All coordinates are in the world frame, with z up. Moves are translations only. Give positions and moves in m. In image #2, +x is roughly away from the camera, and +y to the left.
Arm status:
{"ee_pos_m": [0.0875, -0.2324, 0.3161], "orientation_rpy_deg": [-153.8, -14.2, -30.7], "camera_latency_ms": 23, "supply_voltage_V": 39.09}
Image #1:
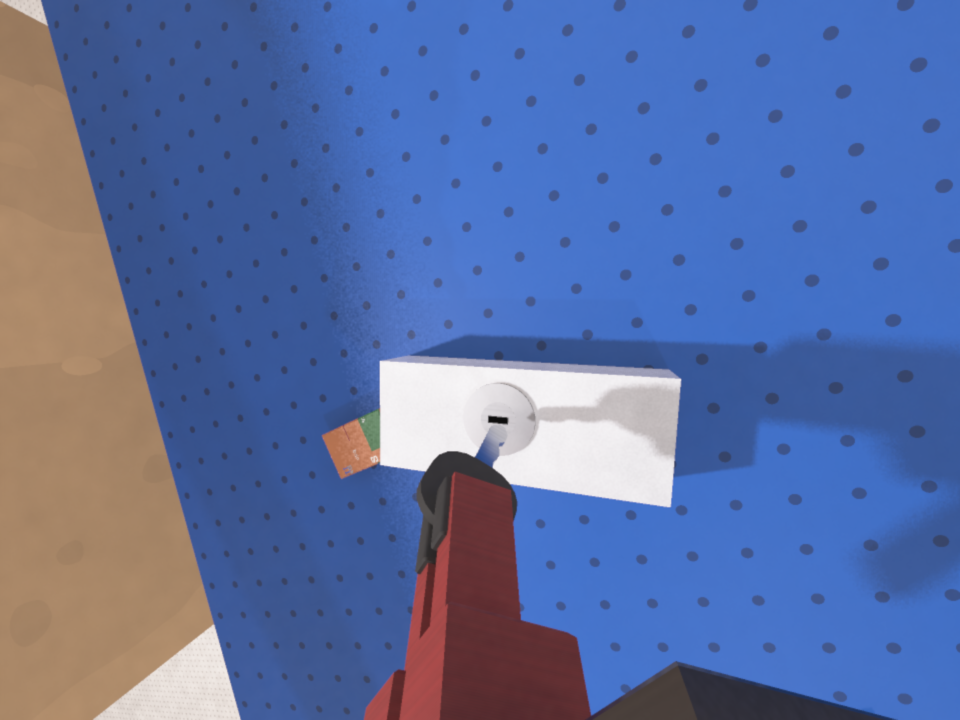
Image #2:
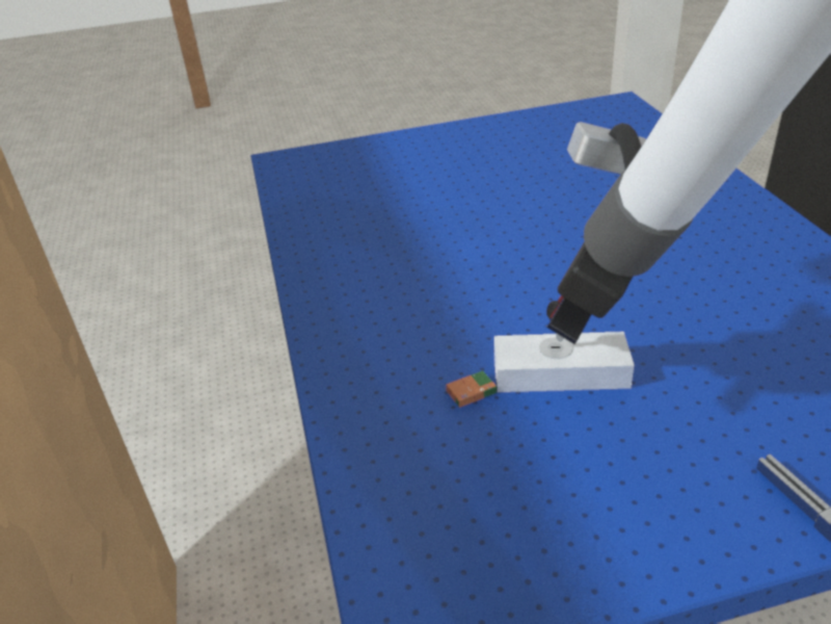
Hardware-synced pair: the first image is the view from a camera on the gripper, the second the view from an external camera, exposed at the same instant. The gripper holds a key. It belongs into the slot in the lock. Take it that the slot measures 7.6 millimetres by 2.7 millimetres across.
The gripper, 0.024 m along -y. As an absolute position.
[0.0875, -0.2564, 0.3161]
